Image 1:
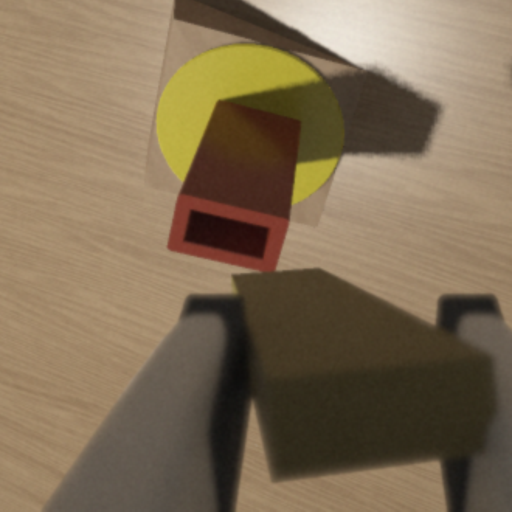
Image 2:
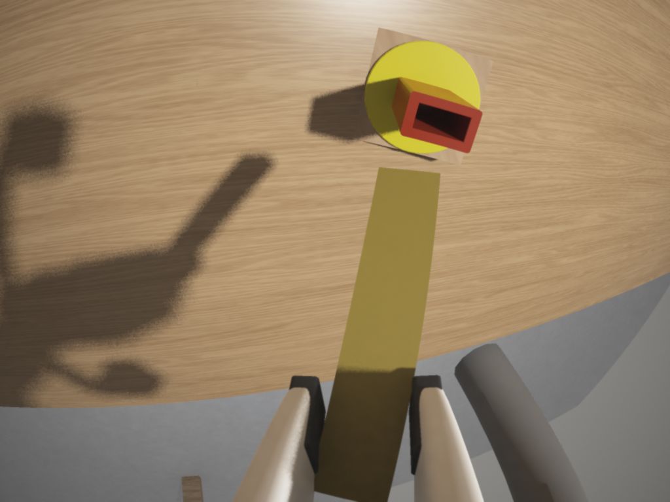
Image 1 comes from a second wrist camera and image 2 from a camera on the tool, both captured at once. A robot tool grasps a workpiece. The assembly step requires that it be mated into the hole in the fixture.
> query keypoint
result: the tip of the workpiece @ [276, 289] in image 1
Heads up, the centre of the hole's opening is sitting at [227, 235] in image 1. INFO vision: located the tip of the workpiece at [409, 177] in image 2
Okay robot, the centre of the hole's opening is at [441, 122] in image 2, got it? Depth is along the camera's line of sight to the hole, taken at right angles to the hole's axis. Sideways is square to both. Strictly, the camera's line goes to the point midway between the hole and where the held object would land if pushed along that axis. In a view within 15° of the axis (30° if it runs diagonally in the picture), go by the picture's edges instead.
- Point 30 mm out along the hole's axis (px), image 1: [208, 307]
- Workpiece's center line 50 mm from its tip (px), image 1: [307, 325]
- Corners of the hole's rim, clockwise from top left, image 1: [190, 209], [271, 228], [263, 259], [183, 241]
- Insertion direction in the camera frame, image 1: [0.00, -0.46, 0.89]
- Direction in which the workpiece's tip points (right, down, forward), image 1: [-0.19, 0.11, 0.98]
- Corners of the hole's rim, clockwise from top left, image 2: [419, 103], [471, 118], [463, 142], [412, 128]
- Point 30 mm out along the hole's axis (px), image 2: [458, 142]
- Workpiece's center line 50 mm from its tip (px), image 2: [385, 325]
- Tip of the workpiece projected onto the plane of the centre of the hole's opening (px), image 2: [401, 147]
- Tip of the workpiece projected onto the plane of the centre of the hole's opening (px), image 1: [288, 203]
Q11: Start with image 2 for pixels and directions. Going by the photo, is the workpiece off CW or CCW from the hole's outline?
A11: It's off 16° CCW.
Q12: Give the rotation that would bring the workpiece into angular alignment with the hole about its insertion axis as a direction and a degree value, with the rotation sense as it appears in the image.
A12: clockwise 16 deg
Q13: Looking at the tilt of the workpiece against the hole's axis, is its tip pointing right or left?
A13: Right
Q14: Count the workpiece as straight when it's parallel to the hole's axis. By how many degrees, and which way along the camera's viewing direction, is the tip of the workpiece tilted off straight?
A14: 26° toward the camera
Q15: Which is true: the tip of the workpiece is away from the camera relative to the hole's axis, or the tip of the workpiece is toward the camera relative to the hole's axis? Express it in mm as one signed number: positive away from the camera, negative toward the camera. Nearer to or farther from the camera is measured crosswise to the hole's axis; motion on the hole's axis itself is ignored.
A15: 1
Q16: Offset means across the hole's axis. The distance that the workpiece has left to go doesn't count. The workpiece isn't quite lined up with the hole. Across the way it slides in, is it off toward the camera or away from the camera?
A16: away
